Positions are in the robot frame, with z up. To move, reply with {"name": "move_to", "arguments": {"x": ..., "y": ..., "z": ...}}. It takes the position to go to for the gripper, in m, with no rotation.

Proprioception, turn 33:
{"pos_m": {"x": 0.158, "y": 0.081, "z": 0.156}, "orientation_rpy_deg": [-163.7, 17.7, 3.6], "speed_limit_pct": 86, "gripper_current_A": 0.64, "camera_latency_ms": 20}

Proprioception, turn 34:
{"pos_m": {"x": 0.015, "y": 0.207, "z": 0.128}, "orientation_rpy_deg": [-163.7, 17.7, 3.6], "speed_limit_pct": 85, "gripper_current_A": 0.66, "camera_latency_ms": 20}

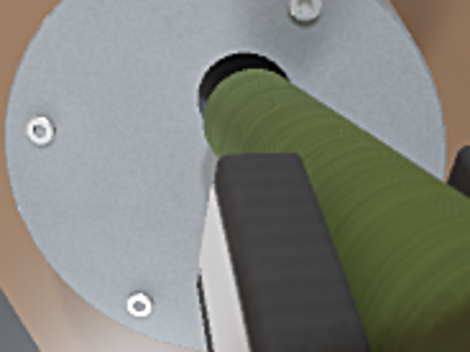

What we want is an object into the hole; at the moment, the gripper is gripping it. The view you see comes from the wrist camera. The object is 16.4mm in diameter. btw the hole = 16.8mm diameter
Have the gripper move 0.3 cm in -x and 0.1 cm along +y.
{"name": "move_to", "arguments": {"x": 0.012, "y": 0.208, "z": 0.128}}
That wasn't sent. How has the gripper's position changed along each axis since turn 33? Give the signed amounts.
{"x": -0.143, "y": 0.126, "z": -0.028}
